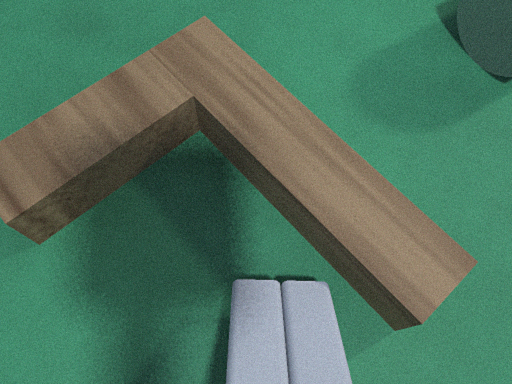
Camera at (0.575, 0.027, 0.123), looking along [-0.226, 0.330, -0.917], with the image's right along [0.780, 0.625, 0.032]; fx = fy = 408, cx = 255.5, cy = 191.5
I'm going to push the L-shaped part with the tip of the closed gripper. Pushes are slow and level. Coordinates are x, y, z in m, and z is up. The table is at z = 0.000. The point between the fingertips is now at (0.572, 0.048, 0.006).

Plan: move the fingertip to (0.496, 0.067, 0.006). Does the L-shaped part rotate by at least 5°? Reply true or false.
true
